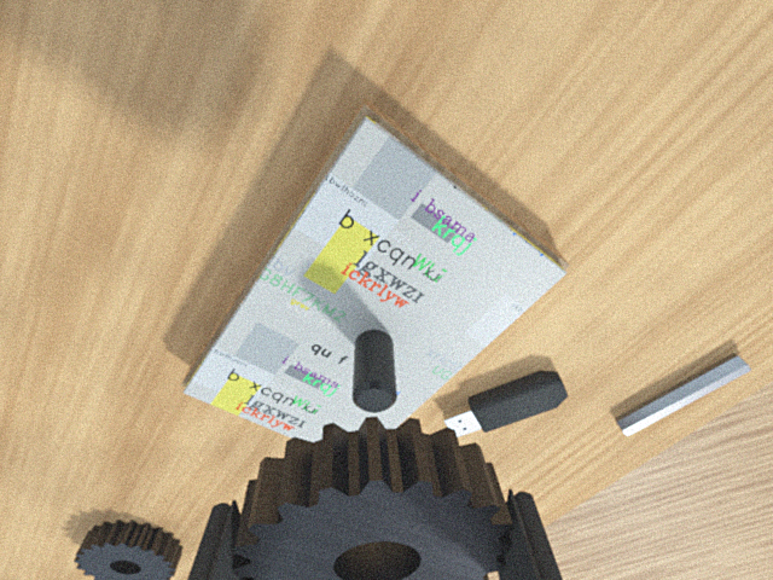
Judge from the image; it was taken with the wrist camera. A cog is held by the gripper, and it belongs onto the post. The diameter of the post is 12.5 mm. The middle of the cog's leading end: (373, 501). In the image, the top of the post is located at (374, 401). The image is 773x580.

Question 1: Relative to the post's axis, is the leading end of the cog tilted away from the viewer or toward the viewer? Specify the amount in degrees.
0 degrees
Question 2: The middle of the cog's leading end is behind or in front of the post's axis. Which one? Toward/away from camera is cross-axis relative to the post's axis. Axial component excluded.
In front
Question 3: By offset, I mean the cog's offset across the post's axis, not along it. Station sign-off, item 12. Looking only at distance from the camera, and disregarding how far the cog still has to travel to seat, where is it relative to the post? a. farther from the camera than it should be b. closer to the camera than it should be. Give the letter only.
b
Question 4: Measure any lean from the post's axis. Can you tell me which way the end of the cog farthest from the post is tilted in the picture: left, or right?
Right
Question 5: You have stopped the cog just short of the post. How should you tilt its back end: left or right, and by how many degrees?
Left, 3°
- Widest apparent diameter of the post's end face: 34 px
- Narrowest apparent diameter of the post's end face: 24 px
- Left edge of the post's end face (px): (357, 401)
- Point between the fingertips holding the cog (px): (375, 531)
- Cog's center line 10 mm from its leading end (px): (376, 554)
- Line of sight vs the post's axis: 47 degrees
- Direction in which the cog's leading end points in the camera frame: [-0.08, -0.55, 0.83]
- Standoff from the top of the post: 34.1 mm
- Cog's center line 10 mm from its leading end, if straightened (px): (374, 554)
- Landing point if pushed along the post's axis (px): (372, 377)
